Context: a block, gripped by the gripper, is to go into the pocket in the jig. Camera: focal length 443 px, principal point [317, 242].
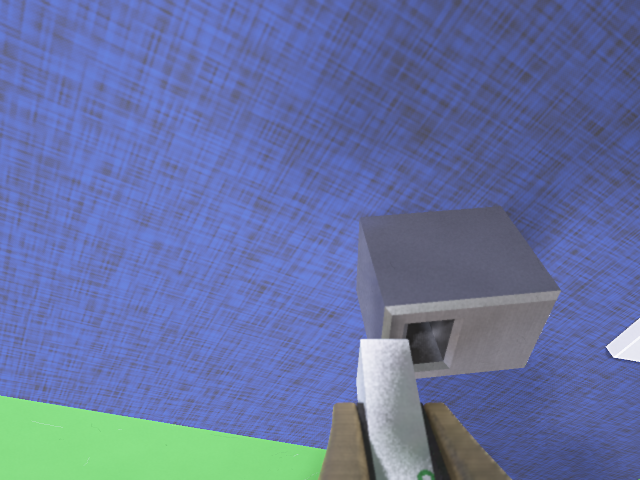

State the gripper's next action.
Tilt the block's rear end 6° to the right, pivoting on its tip. Move the block 0.0138 m to the right and 0.0052 m further from the camera. Then slide it straight in.

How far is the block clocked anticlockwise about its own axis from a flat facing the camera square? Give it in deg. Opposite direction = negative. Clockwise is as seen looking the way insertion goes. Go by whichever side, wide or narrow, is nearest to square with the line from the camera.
-9

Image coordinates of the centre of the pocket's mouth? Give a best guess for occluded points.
[428, 347]

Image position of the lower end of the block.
[380, 360]

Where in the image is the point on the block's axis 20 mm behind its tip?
[389, 430]

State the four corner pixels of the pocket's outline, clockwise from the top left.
[410, 327], [457, 322], [445, 366], [402, 370]

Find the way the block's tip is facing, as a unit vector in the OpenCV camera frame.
[0.00, -0.65, 0.76]

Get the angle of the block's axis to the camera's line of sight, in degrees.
56

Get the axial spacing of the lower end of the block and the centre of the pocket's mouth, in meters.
0.0035

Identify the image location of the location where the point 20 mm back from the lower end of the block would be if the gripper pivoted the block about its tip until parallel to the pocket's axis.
[397, 430]

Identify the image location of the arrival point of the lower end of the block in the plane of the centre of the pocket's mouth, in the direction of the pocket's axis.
[378, 349]
